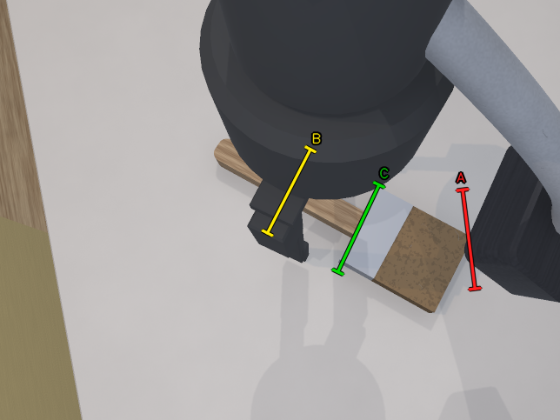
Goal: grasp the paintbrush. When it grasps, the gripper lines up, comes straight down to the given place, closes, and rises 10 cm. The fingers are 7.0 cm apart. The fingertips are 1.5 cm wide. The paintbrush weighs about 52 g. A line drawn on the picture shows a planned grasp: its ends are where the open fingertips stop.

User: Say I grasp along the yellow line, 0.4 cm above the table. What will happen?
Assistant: It's held firmly, and lifts cleanly.
